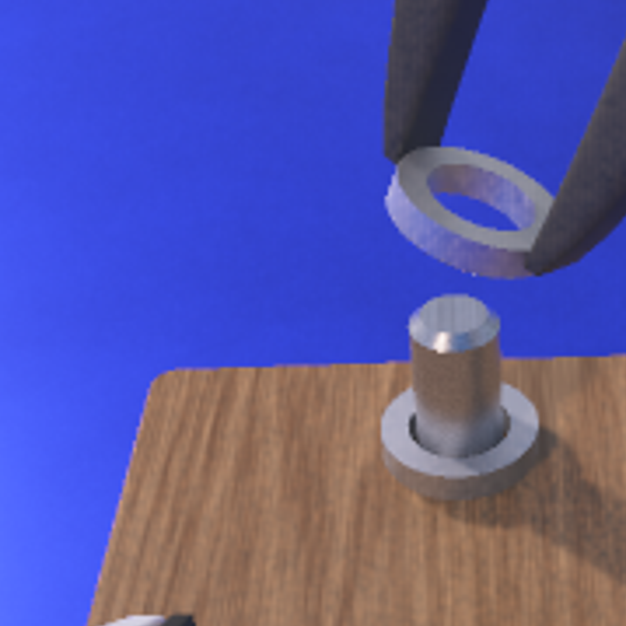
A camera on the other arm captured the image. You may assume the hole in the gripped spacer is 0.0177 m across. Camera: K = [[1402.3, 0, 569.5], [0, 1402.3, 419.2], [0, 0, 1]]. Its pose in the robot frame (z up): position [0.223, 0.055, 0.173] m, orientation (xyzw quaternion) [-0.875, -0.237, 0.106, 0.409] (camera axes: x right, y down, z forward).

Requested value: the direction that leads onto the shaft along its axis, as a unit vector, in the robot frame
[0.00, 0.00, -1.00]
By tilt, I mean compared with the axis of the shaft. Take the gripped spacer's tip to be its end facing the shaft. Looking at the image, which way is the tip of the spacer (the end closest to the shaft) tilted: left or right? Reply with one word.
left
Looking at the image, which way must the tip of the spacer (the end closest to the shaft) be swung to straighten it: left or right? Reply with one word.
right
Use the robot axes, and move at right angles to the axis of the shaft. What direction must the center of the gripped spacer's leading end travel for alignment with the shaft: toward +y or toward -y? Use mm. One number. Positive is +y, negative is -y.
-2
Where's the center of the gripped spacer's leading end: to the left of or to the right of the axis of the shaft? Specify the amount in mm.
right, 3 mm
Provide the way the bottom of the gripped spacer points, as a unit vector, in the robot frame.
[-0.29, -0.21, -0.94]
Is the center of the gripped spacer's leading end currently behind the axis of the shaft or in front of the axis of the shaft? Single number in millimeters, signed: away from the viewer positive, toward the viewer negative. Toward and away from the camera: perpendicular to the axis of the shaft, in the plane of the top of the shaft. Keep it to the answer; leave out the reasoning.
+1
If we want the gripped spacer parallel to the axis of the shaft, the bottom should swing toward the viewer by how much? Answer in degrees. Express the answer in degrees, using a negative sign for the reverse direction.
0
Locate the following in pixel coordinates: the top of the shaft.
[453, 314]
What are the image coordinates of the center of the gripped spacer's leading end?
[470, 226]
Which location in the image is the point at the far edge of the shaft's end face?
[452, 294]
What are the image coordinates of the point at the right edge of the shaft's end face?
[487, 312]
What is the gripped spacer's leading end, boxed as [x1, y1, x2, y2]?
[386, 176, 552, 280]
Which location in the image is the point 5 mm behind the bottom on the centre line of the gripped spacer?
[481, 199]
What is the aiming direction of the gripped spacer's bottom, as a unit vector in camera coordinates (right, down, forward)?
[-0.36, 0.74, 0.57]
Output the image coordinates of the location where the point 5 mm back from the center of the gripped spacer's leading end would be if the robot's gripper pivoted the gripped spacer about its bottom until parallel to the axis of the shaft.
[469, 198]
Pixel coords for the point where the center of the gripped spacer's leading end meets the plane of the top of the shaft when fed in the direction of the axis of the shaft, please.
[474, 310]
